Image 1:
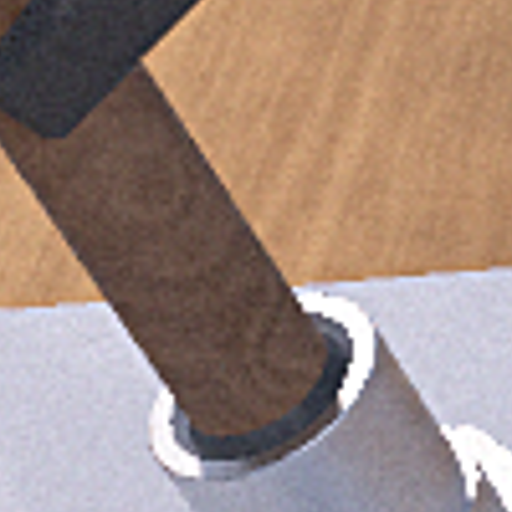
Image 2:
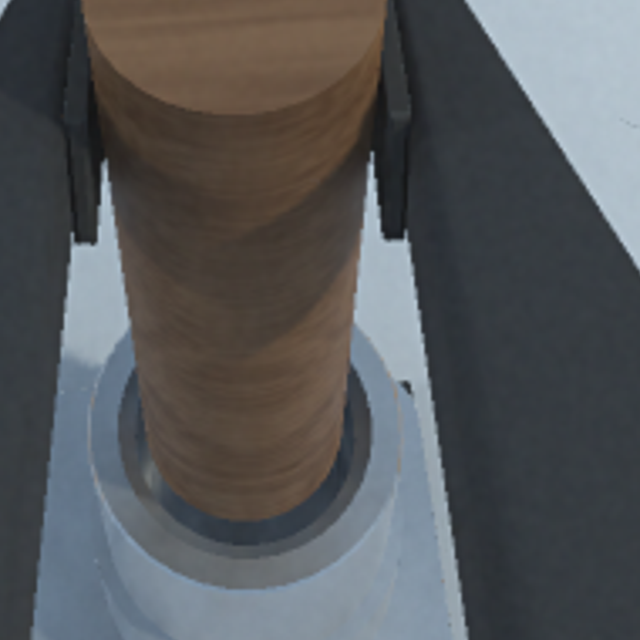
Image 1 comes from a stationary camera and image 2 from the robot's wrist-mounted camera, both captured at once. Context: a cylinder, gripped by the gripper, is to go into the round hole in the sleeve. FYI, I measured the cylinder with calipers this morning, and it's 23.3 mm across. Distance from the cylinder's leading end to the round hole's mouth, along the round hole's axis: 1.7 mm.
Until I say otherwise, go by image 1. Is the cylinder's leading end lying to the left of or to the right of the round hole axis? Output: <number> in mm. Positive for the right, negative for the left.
0
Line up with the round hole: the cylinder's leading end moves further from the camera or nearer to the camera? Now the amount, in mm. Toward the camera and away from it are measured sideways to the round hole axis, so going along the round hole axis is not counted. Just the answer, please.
0 mm
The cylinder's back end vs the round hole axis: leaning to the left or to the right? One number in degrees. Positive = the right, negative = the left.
0
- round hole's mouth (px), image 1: (261, 385)
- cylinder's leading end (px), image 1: (255, 378)
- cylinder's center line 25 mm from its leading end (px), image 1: (176, 260)
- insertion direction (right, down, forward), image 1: [0.51, 0.70, 0.50]
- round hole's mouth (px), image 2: (244, 424)
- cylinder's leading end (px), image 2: (243, 418)
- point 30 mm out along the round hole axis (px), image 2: (242, 320)
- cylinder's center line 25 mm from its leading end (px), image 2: (241, 332)
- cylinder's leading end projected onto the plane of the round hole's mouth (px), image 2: (243, 423)
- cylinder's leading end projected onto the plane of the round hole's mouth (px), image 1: (260, 386)
